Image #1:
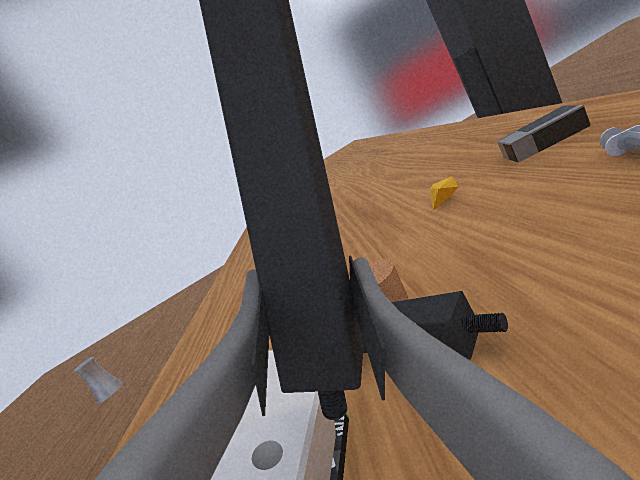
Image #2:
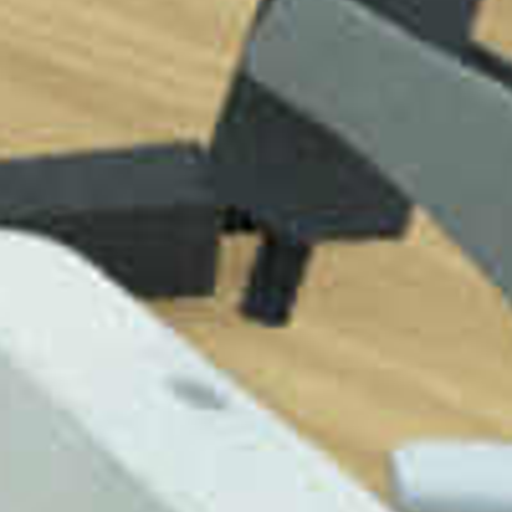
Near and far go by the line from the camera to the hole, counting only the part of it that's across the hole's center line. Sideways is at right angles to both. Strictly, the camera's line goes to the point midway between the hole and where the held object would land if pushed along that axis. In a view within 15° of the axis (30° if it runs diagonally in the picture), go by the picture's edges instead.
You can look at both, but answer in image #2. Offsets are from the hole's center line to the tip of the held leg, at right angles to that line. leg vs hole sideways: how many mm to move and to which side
3.4 mm, left
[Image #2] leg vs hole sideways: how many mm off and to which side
3.4 mm, right
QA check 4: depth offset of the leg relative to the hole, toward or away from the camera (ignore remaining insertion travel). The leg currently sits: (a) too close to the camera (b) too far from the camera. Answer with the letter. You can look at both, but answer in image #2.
b
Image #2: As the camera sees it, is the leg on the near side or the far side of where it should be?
the far side
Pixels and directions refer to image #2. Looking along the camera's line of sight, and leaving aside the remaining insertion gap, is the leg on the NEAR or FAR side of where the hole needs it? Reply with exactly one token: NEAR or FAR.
FAR
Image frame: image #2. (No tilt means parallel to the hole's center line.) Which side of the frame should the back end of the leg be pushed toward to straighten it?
Right
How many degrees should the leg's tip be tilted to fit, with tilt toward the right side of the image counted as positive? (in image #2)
-7.1°
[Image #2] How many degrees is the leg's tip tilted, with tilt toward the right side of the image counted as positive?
7.1°
